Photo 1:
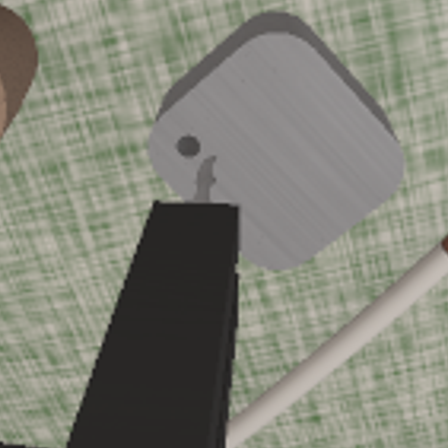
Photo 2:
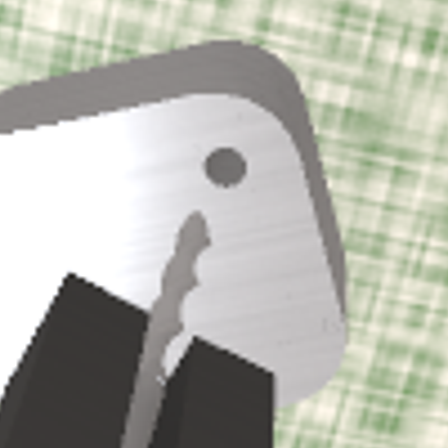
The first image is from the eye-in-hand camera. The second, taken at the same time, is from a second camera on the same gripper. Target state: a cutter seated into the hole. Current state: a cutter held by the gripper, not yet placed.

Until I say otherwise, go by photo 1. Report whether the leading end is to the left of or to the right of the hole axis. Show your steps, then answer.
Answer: Leading end at (208, 162), hole at (188, 146)
Gap along the axis ≈ 7.2 mm
Pushed straight in, it lands at (211, 147)
Its miss has a component of 22.2 px right
Scale that way ≈ 4.89 px/mm
Offset = 22.2 / 4.89 = 4.5 mm
So: right
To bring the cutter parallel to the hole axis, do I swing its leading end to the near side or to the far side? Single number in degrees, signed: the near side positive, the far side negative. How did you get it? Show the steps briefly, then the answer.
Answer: Leading end at (208, 162)
10 mm back along its center line: (205, 186)
If it were straight, that would be at (205, 184)
The difference has a component of 2.3 px to the far side
At about 4.88 px/mm, that's 2.3 / 4.88 = 0.5 mm
Its rear end leans asin(0.5 / 10) = 3° that way, so its leading end points to the near side
So: -3
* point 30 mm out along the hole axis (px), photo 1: (173, 215)
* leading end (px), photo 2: (199, 226)
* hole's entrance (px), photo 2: (225, 167)
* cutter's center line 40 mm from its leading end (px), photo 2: (131, 421)
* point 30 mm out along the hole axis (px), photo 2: (198, 293)
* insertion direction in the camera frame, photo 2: [0.02, -0.31, 0.95]
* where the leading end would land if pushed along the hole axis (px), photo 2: (205, 199)
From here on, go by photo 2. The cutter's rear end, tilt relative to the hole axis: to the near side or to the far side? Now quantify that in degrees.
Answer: near side, 1°
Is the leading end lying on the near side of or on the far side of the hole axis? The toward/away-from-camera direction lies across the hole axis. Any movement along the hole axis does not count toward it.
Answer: far side
